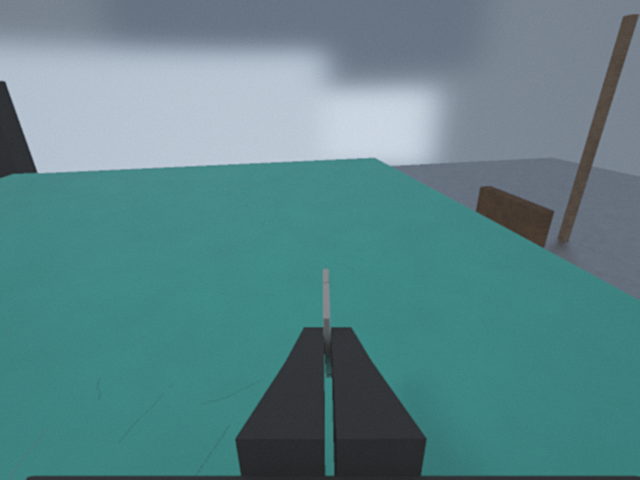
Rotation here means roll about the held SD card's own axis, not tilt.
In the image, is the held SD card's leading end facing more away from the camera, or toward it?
away
